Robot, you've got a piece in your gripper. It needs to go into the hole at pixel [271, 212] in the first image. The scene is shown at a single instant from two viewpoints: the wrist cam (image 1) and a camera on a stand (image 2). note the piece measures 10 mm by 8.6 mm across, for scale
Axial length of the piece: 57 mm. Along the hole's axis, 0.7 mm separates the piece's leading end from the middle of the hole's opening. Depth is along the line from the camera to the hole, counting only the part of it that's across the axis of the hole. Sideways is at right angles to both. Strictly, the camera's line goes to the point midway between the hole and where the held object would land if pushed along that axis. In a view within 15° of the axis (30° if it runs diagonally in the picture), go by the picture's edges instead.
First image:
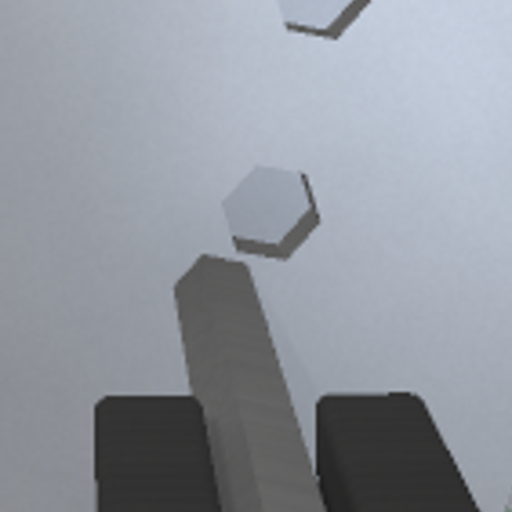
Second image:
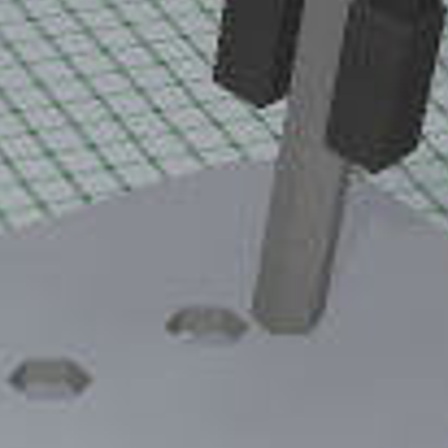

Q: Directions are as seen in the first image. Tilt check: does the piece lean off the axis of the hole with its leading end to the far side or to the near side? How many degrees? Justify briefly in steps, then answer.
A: Leading end at (217, 296)
30 mm back along its center line: (256, 457)
If it were straight, that would be at (292, 469)
The difference has a component of 26.2 px to the near side
At about 11.0 px/mm, that's 26.2 / 11.0 = 2.4 mm
Its rear end leans asin(2.4 / 30) = 5° that way, so its leading end points to the far side
Final answer: 5° to the far side
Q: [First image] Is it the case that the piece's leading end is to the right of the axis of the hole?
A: No
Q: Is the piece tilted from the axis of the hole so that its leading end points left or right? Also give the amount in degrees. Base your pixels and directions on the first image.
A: 4° right
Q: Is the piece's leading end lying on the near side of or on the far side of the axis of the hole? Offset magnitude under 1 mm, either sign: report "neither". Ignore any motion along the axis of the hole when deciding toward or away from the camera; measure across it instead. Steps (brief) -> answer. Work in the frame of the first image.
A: The first image: leading end at (217, 296), hole at (271, 212)
The second image: leading end at (286, 315), hole at (207, 326)
Let g be the gap along the axis, d the offset away from the first image's camera, and s the offset to the right in the first image
s ≈ -9.6 mm
In the first image it looks 4.3 mm out along the axis: 0.46 g + 0.88 d + 0.06 s = 4.3
In the second image it looks 2.2 mm out along the axis: 0.85 g + 0.51 d + 0.11 s = 2.2
Solving: g = 0.7 mm, d = 5.2 mm
Final answer: Far side
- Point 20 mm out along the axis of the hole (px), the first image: (326, 303)
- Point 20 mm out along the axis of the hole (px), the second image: (219, 192)
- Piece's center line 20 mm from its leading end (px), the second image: (310, 190)
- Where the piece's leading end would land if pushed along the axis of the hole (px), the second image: (286, 320)
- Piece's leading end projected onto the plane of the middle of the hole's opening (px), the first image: (215, 293)
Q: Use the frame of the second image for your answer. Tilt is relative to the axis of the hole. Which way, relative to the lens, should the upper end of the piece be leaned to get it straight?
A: Away from the lens
